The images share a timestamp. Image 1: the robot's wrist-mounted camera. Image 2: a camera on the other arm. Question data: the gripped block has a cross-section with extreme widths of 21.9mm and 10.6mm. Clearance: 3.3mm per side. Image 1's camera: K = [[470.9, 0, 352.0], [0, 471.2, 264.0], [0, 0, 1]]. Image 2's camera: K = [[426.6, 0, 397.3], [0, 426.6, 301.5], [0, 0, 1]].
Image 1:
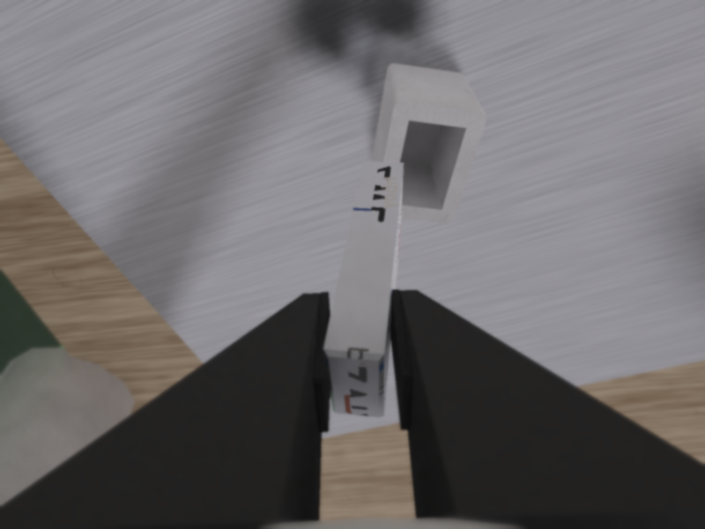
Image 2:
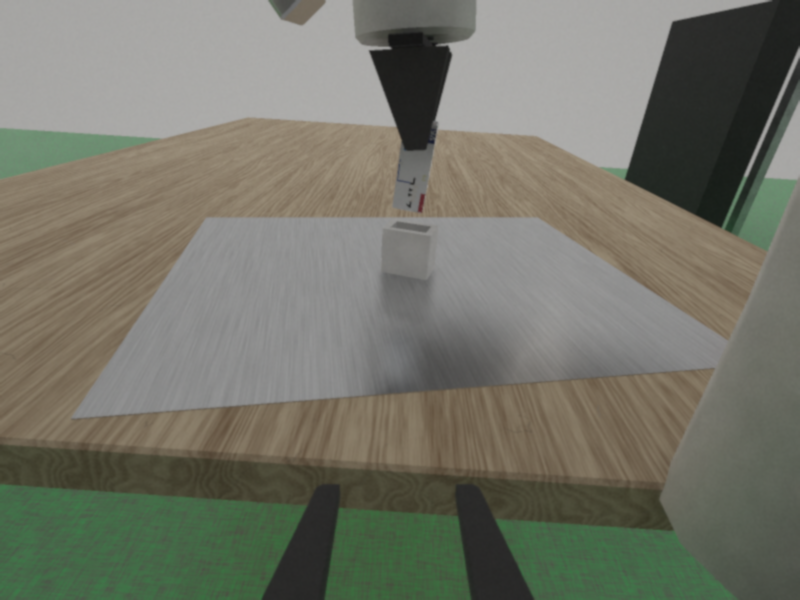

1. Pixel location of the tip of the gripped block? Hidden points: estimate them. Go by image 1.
x=383, y=194
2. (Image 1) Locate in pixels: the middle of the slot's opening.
x=426, y=168
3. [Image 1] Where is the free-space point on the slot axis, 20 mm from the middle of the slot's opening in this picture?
x=434, y=202
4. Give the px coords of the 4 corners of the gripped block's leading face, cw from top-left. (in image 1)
x=366, y=162, x=400, y=163, x=398, y=223, x=368, y=221
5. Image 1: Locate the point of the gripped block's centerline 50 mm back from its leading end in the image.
x=362, y=341
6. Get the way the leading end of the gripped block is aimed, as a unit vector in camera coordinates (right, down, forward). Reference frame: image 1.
[0.13, -0.70, 0.70]
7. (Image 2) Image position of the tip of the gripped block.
x=407, y=208
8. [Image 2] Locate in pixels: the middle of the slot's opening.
x=411, y=226
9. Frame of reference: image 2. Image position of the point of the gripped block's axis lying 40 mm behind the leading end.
x=416, y=153
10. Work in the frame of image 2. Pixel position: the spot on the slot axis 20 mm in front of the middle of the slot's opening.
x=412, y=201
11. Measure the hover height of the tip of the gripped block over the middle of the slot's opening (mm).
18 mm
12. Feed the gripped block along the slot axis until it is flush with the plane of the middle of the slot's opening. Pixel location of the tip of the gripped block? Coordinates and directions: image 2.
x=406, y=232
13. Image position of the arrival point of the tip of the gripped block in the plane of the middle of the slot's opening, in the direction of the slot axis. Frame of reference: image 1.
x=380, y=163
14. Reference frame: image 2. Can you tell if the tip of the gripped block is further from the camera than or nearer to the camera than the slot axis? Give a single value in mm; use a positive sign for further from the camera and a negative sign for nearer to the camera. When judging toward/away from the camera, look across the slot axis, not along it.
-14
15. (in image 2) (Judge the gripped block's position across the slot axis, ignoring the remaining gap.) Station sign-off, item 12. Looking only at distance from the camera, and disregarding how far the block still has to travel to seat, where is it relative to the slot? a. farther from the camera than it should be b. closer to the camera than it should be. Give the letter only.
b
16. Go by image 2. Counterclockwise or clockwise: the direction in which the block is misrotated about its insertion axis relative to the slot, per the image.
counterclockwise
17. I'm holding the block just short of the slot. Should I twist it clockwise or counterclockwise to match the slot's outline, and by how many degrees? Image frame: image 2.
Clockwise, 10 degrees.
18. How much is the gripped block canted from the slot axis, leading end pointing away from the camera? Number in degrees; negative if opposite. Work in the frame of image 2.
8
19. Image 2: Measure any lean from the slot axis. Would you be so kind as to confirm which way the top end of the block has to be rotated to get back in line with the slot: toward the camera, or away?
Away
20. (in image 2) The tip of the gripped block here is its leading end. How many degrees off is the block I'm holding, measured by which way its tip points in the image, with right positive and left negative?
-5°
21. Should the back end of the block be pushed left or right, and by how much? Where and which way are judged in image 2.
Left, 5°
